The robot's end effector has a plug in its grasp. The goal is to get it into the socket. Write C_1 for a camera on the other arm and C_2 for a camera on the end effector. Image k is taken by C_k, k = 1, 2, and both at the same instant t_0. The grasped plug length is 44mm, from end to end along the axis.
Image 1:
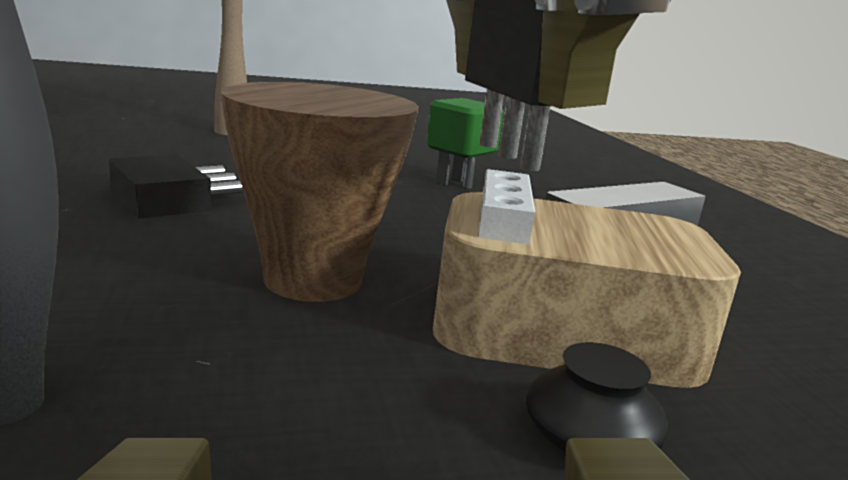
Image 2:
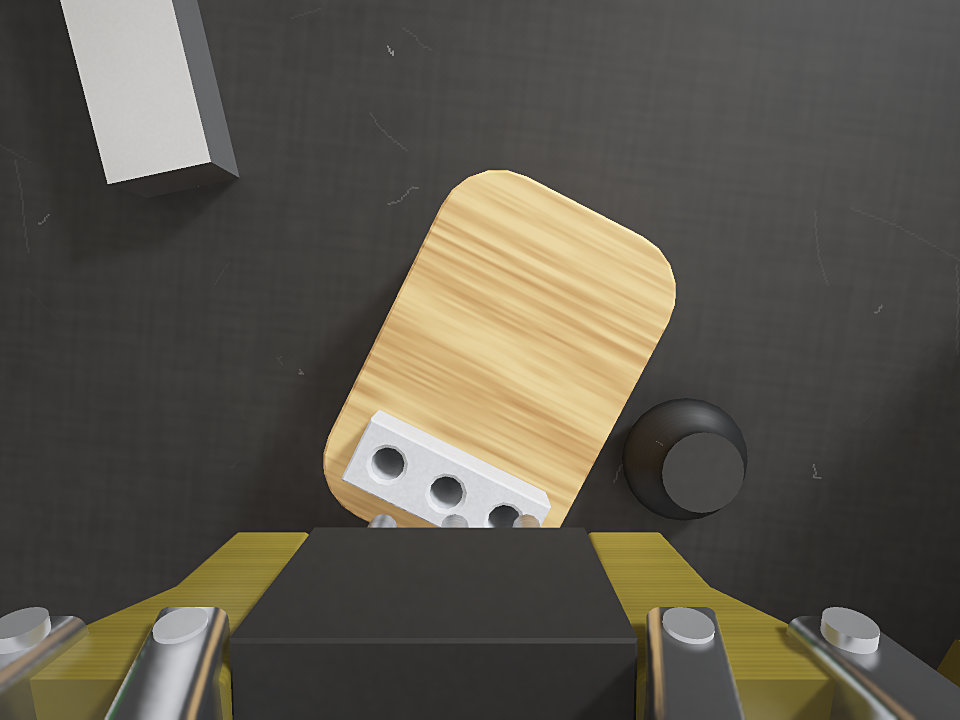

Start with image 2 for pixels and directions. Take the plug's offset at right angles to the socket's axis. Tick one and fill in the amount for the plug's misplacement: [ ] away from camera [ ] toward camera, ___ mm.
Away from camera, 2.5 mm

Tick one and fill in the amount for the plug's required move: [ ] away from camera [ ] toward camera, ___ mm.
Toward camera, 2.5 mm

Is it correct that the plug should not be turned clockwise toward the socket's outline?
No

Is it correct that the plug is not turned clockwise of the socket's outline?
Yes

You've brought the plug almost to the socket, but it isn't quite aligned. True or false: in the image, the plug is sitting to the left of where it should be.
False

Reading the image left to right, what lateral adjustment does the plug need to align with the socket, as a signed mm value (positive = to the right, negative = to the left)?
-2.4 mm
